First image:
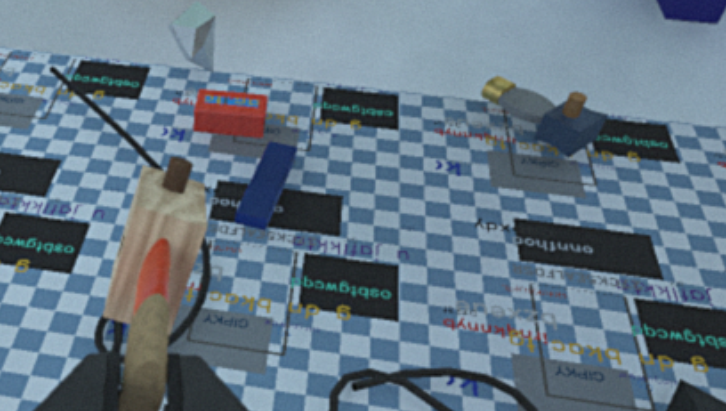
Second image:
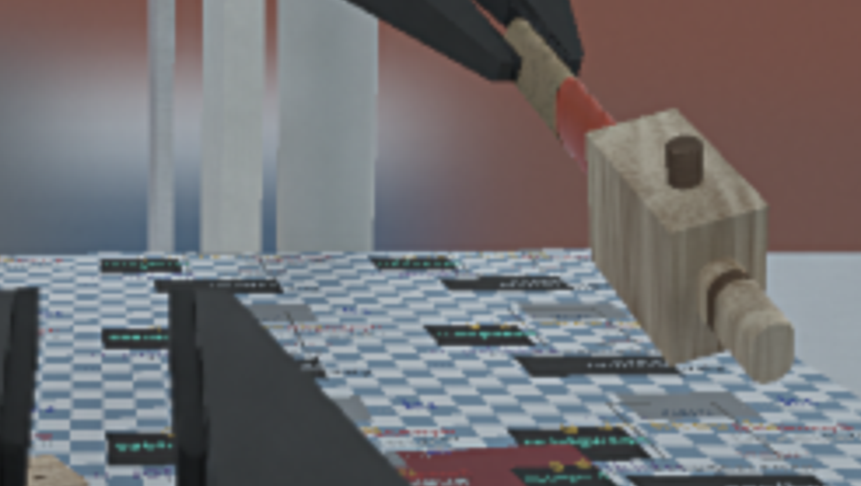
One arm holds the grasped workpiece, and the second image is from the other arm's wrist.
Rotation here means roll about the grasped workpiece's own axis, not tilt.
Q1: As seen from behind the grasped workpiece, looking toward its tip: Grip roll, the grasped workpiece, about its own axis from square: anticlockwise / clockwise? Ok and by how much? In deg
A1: 15° clockwise

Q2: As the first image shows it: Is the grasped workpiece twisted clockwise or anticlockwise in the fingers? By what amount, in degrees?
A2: 15° clockwise

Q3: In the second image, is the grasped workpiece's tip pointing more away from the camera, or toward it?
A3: toward
